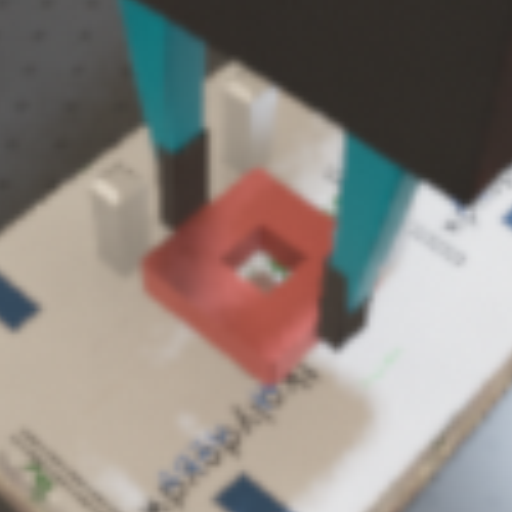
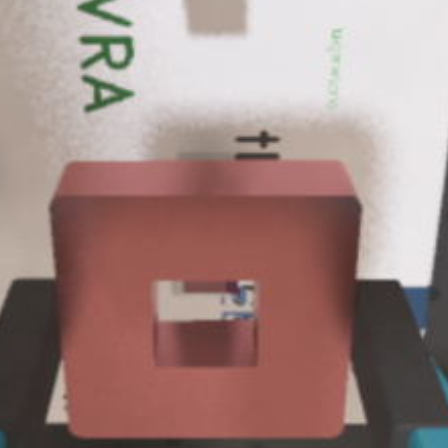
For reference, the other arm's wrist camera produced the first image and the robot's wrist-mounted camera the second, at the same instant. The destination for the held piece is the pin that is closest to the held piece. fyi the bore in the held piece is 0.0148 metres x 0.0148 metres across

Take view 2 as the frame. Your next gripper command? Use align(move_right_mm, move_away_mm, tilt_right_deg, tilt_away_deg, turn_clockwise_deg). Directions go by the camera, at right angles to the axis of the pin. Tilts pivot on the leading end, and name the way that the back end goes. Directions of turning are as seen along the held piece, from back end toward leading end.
align(-0.1, -0.8, 0, 0, 0)
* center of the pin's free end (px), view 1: (264, 285)
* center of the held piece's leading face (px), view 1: (262, 286)
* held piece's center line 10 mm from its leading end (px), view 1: (263, 260)
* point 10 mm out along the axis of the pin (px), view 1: (265, 259)
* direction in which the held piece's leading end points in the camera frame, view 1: [-0.04, 0.58, 0.82]
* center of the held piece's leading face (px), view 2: (205, 280)
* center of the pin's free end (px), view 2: (204, 275)
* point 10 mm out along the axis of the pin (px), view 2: (205, 315)
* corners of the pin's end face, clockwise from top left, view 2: (183, 256), (226, 256), (226, 293), (183, 293)
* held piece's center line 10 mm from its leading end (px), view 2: (205, 321)
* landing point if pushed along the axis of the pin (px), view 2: (205, 279)
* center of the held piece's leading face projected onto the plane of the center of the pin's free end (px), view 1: (262, 287)
